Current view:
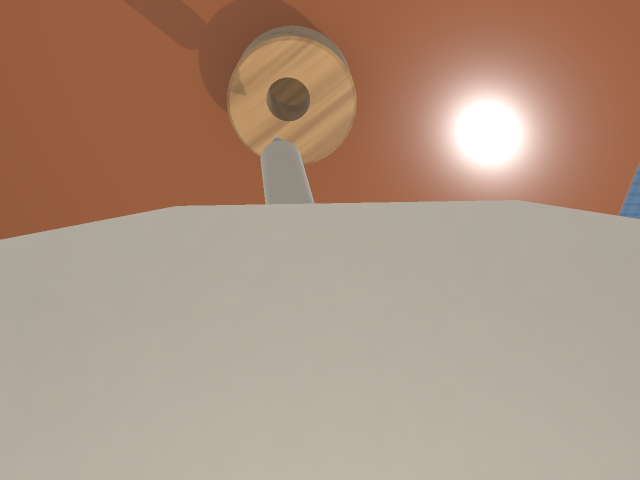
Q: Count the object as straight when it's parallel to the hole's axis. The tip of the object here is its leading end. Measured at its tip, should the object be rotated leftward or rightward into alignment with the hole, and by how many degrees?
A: Rightward, 7°
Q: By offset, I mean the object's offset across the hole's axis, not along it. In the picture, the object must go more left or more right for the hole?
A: More right
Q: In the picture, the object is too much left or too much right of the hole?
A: Too much left
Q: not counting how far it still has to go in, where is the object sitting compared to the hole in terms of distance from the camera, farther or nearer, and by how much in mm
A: farther, 7.0 mm
